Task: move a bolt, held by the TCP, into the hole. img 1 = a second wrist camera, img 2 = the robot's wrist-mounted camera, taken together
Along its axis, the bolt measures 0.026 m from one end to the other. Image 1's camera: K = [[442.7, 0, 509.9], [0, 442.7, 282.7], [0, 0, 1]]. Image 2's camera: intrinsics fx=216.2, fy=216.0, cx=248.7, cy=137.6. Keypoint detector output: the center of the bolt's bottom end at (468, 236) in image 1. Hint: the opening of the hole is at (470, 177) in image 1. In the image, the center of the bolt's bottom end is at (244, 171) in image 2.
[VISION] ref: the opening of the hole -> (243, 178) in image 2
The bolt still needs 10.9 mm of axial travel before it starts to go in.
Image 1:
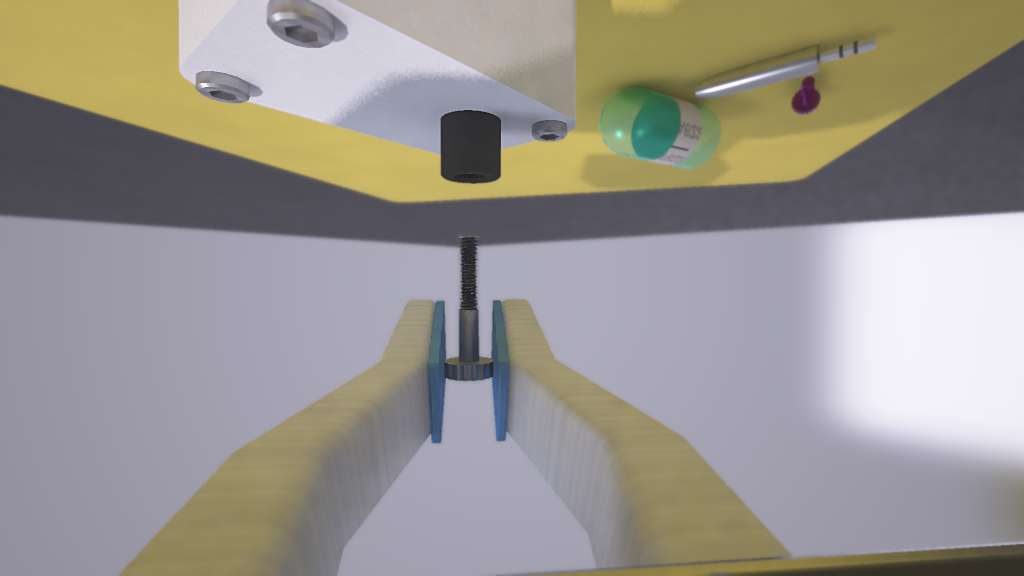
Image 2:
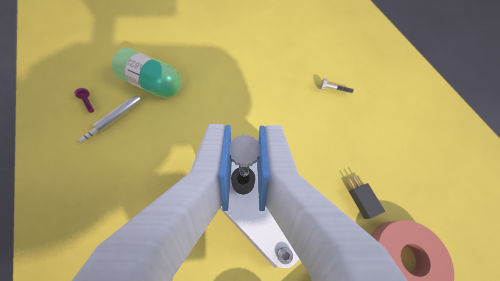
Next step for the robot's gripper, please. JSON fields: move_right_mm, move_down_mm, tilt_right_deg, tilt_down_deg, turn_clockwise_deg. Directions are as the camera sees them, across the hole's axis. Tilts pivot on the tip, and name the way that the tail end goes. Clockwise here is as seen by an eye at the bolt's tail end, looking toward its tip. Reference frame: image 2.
{"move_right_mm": -0.4, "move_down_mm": 0.1, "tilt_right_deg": 0, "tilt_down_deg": 0, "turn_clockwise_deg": 0}
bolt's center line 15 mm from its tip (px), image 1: (468, 317)
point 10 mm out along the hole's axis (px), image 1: (470, 231)
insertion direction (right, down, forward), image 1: [0.00, -1.00, -0.01]
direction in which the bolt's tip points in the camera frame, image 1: [0.00, -1.00, -0.01]
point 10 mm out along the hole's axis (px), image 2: (243, 172)
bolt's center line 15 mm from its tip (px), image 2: (244, 160)
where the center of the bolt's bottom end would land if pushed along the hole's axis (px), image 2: (244, 177)
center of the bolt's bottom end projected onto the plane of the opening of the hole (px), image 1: (468, 178)
